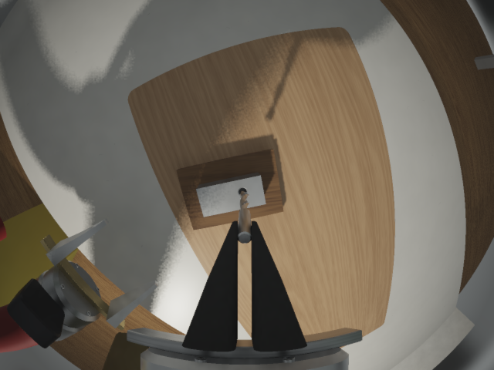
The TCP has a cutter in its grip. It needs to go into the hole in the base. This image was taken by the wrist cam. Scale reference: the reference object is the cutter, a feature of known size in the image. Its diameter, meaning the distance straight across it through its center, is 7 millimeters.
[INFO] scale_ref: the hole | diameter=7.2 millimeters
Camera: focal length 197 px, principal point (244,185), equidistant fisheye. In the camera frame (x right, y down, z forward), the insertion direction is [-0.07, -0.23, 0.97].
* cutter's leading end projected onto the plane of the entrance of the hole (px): (243,188)
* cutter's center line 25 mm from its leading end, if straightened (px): (247,203)
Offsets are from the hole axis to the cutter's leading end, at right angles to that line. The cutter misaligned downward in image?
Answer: No
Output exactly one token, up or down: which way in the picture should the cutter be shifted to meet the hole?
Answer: down
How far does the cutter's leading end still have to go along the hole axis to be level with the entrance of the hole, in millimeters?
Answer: Can't tell exactly at this size: roughly 8 to 27 mm. A closer look would help.
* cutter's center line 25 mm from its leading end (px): (244,205)
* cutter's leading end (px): (244,193)
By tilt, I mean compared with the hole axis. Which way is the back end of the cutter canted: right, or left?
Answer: It's canted left.
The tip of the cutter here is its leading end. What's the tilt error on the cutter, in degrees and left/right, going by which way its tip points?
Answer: 3.9° right
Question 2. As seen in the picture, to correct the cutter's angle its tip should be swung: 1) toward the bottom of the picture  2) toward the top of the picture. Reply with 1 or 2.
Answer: 1
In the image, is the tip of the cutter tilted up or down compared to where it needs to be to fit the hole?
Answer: up
